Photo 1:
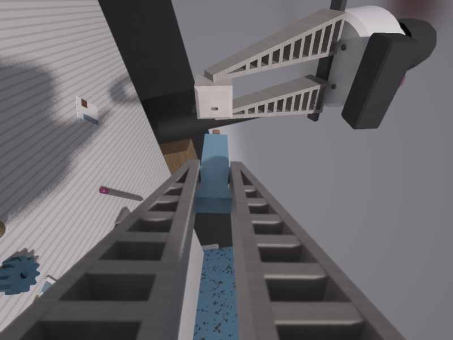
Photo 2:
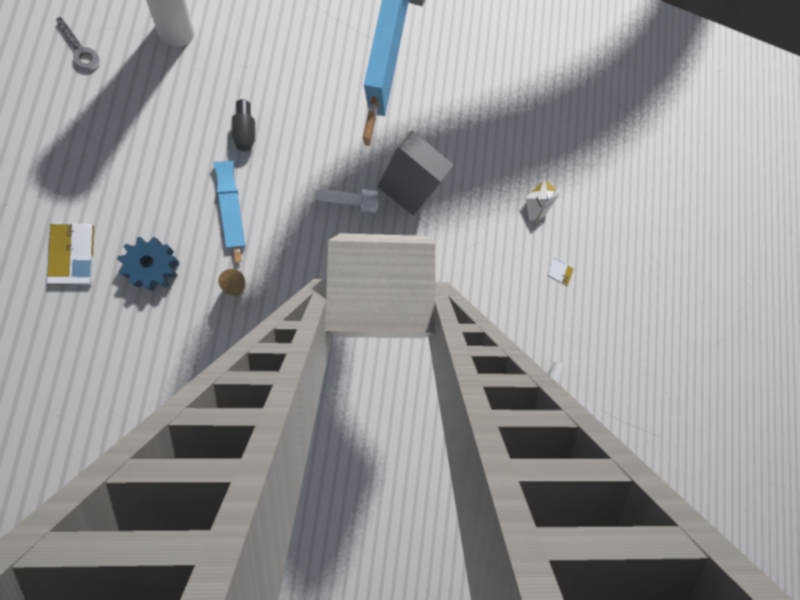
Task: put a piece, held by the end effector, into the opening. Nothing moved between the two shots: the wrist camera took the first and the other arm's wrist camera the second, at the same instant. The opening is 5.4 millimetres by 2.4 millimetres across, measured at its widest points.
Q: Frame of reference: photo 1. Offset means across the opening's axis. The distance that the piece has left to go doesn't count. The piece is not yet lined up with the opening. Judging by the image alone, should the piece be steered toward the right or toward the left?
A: Toward the left
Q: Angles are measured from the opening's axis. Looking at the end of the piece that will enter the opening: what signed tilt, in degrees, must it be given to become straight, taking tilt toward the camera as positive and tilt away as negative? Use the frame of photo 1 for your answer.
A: 10°
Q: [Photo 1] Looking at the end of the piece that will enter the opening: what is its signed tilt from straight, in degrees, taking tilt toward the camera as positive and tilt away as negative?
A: -10°
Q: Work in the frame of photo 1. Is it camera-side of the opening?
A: No.
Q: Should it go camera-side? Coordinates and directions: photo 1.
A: Yes.
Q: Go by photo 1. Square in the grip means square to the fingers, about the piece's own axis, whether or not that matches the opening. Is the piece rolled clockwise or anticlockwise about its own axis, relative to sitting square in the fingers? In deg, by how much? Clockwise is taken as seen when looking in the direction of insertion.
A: Can't tell exactly from this view: probably between 9° clockwise and 26° anticlockwise. I'd look again from closer, or from another side.
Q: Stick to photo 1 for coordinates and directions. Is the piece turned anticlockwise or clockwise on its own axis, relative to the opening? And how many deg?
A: Can't tell exactly from this view: somewhere between 14° clockwise and 20° anticlockwise. A closer look or another angle would help.
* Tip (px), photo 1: (216, 130)
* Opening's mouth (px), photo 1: (214, 108)
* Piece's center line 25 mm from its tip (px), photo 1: (215, 148)
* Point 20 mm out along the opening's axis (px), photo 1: (213, 123)
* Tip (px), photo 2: (366, 141)
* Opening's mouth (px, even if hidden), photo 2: (369, 245)
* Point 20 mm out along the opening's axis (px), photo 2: (370, 169)
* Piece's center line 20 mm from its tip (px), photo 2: (381, 70)
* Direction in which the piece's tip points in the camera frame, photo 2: [-0.18, 0.98, -0.12]
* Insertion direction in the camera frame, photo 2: [-0.01, 0.99, -0.12]
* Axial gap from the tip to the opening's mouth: 27 mm
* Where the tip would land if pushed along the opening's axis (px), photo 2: (363, 243)
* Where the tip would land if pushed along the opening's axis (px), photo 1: (216, 110)
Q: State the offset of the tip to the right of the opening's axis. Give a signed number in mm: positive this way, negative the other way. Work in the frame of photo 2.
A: -1
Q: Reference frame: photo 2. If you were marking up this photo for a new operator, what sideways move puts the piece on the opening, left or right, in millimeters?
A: Right, 1 mm
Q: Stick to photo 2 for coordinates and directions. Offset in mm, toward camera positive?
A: 2 mm
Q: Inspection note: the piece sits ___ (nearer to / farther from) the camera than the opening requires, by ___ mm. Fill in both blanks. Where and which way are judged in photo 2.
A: Nearer to, 2 mm
